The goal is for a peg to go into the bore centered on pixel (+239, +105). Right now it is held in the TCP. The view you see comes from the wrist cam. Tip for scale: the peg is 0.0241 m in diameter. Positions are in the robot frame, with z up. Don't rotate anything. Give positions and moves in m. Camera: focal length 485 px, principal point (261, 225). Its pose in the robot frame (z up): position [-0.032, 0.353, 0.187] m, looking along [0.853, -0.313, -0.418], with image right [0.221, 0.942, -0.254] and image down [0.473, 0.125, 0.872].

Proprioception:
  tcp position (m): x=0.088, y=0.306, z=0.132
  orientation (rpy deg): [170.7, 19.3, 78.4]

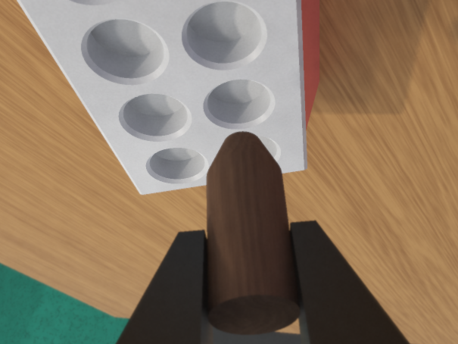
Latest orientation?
[170.7, 19.3, 78.4]
